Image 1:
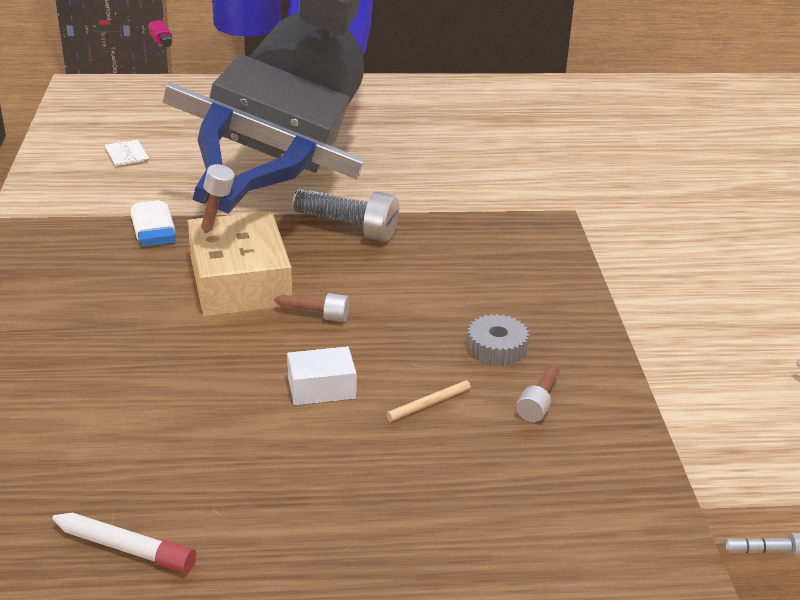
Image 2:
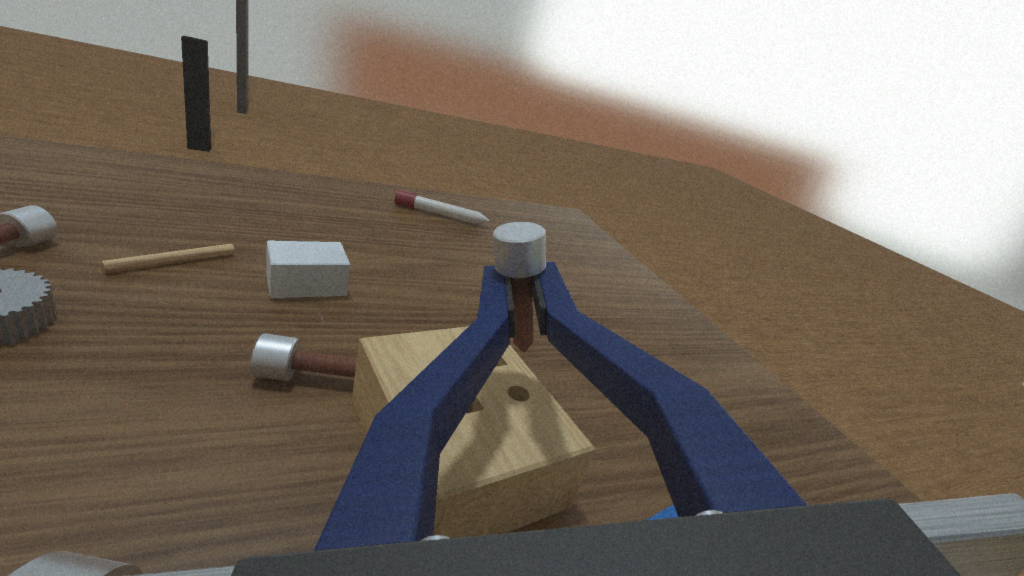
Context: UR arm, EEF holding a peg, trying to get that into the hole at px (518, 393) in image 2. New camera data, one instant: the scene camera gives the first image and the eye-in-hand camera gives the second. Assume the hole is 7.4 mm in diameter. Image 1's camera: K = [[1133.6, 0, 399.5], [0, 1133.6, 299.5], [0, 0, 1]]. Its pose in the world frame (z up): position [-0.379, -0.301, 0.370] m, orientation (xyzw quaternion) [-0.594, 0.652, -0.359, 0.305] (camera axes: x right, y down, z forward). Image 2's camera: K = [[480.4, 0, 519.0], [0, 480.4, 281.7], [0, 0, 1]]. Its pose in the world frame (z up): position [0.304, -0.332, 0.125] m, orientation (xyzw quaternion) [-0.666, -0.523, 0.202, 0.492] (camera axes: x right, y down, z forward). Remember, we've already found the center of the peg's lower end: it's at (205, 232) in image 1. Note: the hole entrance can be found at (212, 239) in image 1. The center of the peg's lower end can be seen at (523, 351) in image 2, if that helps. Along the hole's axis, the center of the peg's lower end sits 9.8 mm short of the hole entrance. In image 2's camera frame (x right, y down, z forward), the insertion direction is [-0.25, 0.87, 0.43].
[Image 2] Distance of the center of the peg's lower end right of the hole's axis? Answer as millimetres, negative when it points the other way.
-2.5
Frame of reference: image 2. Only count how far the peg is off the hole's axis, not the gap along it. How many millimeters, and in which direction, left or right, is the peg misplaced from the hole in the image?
2.5 mm, left
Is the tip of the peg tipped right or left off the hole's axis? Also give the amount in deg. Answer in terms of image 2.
16° right
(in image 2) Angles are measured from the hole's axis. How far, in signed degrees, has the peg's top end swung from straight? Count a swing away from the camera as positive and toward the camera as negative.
-4°
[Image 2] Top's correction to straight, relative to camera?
4° away from the camera.
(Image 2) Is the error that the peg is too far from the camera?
Yes
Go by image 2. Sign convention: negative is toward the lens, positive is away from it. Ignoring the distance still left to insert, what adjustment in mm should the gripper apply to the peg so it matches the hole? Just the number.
-9.2
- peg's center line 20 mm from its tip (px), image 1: (212, 204)
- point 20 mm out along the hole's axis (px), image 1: (210, 209)
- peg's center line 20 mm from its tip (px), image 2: (521, 298)
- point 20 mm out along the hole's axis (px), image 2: (534, 342)
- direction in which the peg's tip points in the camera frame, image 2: [0.04, 0.88, 0.47]
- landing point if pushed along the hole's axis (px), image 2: (516, 374)
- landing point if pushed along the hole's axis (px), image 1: (206, 247)
